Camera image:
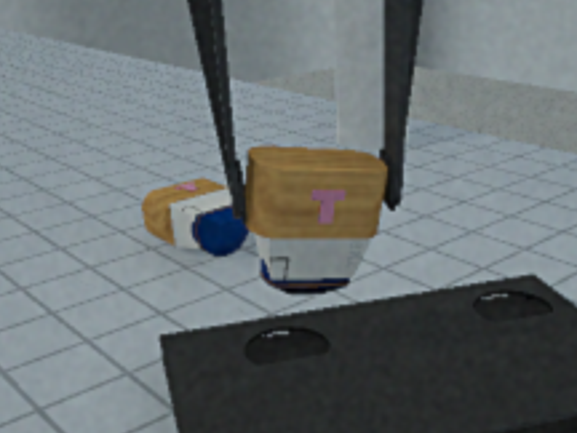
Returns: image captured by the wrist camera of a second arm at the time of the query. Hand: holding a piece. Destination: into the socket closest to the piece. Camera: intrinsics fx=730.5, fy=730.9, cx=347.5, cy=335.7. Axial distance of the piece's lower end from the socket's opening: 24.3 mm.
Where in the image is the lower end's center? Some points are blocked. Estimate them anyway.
(303, 289)

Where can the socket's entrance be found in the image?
(287, 347)

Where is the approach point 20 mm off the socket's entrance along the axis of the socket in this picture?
(283, 299)

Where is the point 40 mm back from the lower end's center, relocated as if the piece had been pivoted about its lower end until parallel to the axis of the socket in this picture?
(297, 179)

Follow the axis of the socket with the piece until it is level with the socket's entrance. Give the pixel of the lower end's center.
(306, 348)

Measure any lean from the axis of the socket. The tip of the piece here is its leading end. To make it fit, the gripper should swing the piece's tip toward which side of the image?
Right

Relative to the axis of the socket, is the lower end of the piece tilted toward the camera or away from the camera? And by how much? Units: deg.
0 deg

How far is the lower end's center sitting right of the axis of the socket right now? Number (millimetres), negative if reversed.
7

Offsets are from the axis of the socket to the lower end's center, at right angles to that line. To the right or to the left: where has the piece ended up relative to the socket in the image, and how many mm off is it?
To the right, 7 mm

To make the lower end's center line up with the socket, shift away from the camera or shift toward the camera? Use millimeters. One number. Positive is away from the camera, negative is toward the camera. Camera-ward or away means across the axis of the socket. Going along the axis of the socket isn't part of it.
2

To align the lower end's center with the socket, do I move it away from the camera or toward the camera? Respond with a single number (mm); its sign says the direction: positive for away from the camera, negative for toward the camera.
2

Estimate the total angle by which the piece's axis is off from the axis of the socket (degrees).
9 deg
